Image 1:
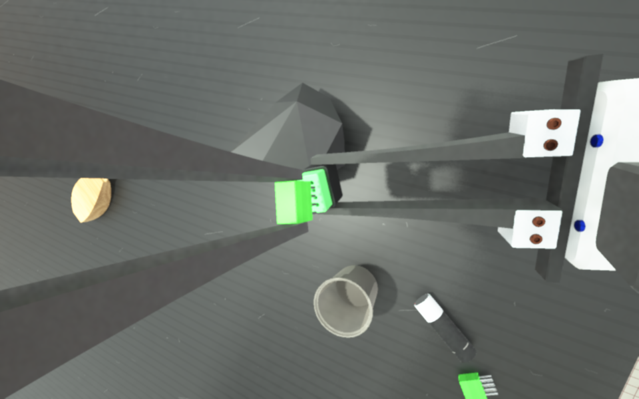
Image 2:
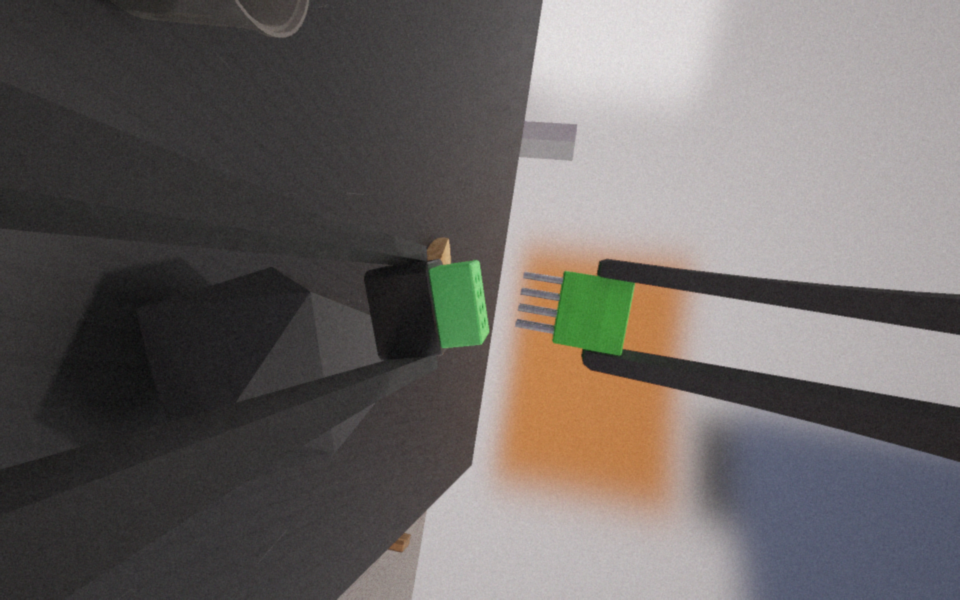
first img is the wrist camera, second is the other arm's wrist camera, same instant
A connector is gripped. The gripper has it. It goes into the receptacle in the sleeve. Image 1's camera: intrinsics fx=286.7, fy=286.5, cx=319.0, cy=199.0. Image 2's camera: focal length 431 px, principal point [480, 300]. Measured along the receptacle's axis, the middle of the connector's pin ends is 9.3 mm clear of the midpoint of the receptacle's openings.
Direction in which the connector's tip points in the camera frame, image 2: [-0.97, -0.17, 0.15]

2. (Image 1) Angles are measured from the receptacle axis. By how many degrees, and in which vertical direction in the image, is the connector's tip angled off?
16° down

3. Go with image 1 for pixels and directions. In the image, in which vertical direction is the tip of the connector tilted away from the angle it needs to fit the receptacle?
Down
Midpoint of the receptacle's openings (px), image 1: [310, 194]
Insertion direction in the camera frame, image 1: [0.33, -0.32, 0.89]
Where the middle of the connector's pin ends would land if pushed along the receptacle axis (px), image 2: [478, 303]
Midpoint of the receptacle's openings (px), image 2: [480, 300]
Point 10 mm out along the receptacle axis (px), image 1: [302, 201]
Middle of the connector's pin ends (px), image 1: [310, 200]

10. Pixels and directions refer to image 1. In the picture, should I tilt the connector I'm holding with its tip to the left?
Yes

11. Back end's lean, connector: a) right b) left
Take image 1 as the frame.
b
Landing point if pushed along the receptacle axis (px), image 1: [318, 193]

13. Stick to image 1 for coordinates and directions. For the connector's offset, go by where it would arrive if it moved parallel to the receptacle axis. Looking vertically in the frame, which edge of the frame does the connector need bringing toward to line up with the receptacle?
The bottom edge
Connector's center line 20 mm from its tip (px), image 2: [614, 315]
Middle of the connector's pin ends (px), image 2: [520, 298]
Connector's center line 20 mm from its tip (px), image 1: [288, 202]
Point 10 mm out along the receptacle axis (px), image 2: [524, 295]
